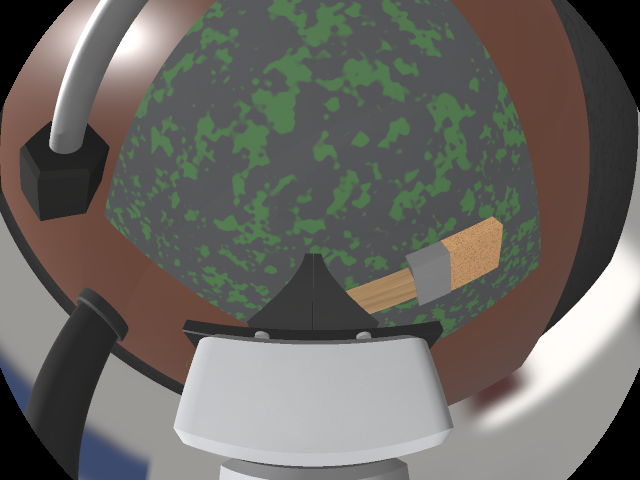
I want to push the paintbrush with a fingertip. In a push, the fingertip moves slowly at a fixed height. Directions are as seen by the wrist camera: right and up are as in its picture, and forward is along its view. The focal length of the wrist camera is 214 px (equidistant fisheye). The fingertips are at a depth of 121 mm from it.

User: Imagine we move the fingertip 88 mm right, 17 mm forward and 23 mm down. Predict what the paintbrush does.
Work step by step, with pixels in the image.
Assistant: The push goes from [313, 257] to [435, 285].
In the image, it goes mostly right.
The center of mass is at [412, 282].
The push's line passes through the center of mass.
Pushing right, through the center of mass, slides it with almost no turn.
Answer: It slides along with almost no turn.

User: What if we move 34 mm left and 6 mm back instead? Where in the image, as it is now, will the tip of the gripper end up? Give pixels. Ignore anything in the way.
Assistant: [252, 258]

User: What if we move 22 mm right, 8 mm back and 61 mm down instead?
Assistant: [351, 359]

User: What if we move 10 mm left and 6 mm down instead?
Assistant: [295, 267]
